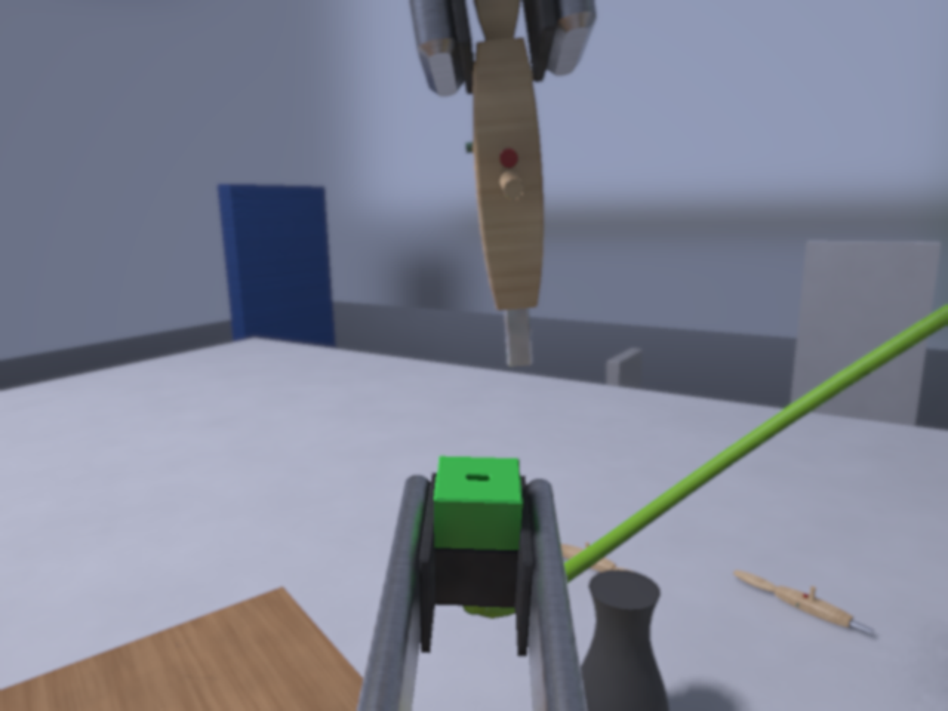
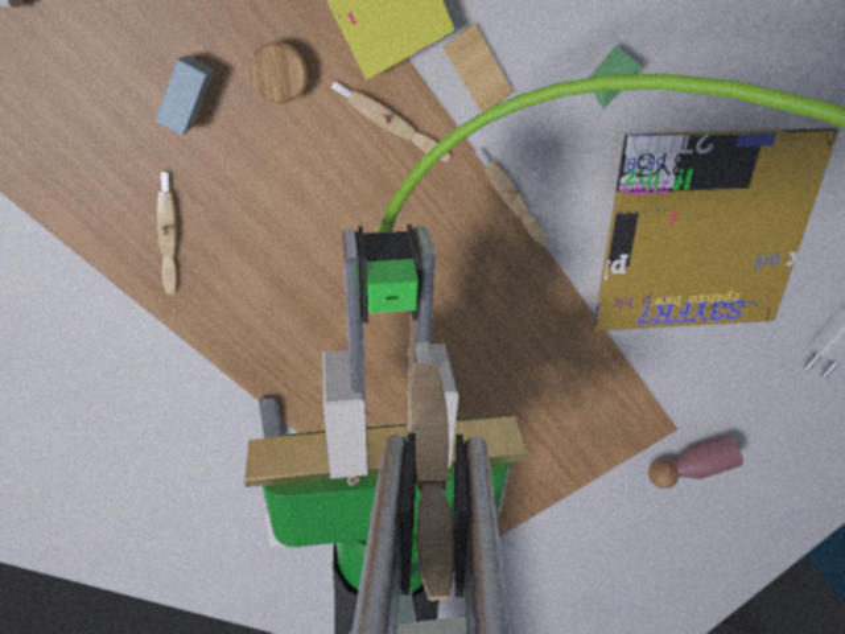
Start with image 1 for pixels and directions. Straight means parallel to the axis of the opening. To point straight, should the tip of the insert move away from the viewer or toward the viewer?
away

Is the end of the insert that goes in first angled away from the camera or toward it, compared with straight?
toward

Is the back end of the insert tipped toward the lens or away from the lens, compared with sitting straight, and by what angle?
Away from the lens, 5.7°

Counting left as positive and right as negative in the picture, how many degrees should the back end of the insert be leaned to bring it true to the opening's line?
-6.3°

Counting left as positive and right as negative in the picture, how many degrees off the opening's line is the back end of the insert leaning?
6.3°

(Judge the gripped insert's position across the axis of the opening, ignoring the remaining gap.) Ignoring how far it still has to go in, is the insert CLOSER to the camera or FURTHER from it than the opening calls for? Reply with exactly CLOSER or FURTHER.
FURTHER

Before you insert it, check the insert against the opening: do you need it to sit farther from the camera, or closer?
Closer

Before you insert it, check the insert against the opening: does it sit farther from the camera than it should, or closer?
Farther

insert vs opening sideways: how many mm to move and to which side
6.6 mm, left

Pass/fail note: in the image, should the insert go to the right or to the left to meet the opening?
To the left

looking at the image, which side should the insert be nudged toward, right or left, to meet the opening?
left
